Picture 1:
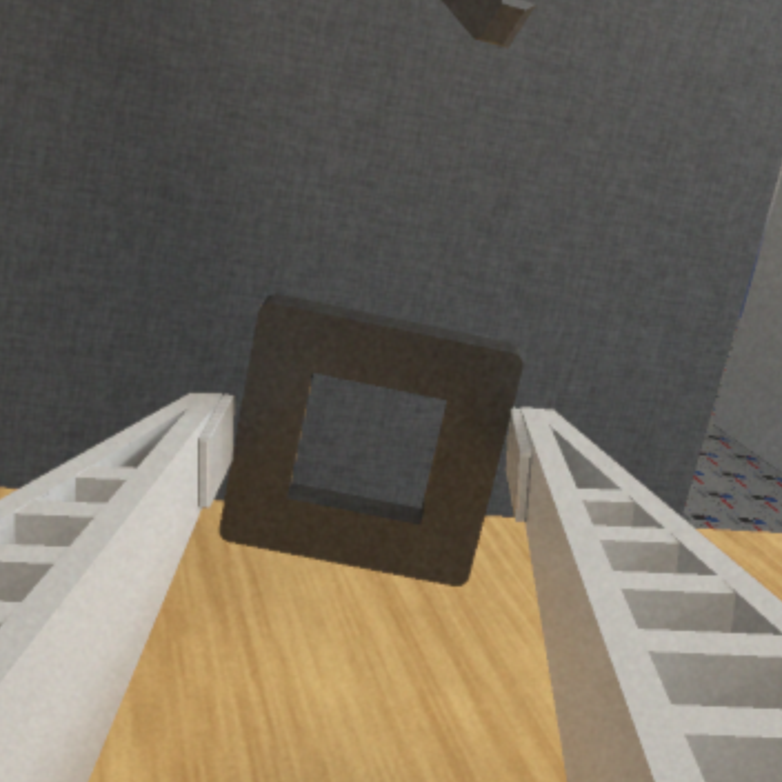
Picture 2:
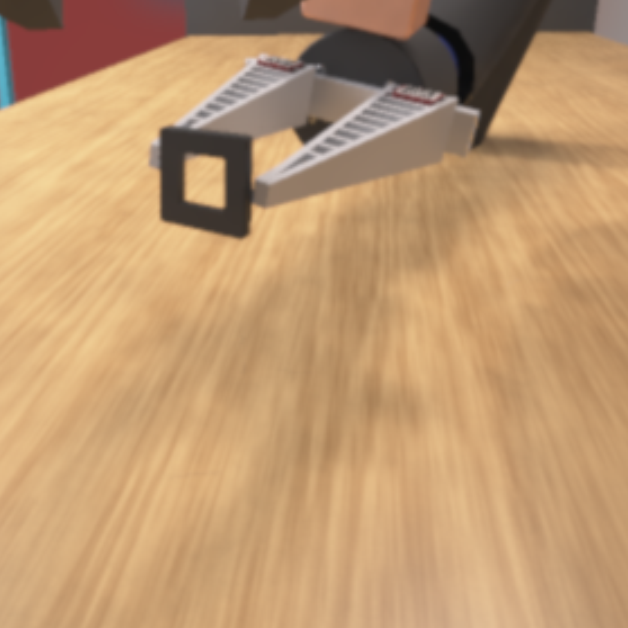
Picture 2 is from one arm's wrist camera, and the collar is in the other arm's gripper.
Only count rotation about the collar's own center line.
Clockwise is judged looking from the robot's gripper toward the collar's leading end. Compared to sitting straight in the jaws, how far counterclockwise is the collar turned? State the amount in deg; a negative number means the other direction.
-9
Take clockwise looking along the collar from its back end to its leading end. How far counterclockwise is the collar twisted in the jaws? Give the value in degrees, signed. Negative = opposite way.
-9
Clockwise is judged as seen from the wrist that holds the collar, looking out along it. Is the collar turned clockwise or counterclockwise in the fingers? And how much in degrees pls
clockwise, 9 degrees
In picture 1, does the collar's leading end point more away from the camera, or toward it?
away
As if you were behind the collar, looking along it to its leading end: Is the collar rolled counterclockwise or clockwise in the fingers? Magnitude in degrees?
clockwise, 9 degrees
